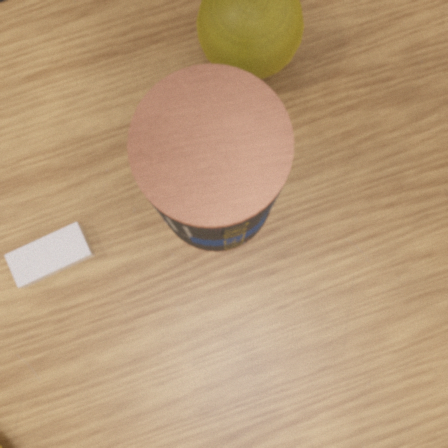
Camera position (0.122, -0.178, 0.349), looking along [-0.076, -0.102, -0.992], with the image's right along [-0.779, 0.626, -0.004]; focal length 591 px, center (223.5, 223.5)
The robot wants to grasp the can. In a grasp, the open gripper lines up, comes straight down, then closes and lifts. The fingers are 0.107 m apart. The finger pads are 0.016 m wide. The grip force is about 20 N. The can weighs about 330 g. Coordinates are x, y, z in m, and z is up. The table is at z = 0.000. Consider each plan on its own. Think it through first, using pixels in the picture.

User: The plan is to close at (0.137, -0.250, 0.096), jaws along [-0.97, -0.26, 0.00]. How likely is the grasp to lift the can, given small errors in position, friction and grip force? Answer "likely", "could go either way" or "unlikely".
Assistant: Open fingertips: (19, 291) and (169, 96)
Their height above the table: 0.096 m
Way in: a finger hits the can at (182, 84).
Answer: unlikely

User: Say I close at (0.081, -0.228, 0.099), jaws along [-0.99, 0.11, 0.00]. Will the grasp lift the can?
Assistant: Open fingertips: (123, 215) and (330, 85)
Their height above the table: 0.099 m
Way in: clear.
The fingers overlap it by 0.023 m from their tips.
Width at the pads: 0.066 m
Once gripped, the pads press on it head-on.
Weight: about 330 g
Center of mass: (213, 175), 0.001 m horizontally from the middle of where it's gripped
The pads can hold that.
Answer: Yes

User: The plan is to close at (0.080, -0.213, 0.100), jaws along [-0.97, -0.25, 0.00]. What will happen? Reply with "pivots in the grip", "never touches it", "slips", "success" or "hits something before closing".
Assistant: Open fingertips: (174, 273) and (322, 77)
Their height above the table: 0.100 m
Way in: clear.
The fingers overlap it by 0.022 m from their tips.
Width at the pads: 0.063 m
Once gripped, the pads press on it about 15° from head-on.
Weight: about 330 g
Center of mass: (213, 175), 0.017 m horizontally from the middle of where it's gripped
The pads can hold that.
Answer: success

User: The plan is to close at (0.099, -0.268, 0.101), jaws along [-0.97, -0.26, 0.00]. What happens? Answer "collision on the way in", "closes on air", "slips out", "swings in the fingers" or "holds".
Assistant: Open fingertips: (61, 202) and (210, 10)
Their height above the table: 0.101 m
Way in: clear.
The fingers overlap it by 0.021 m from their tips.
They meet a corner or a slope.
That's too steep for friction to hold.
Answer: slips out
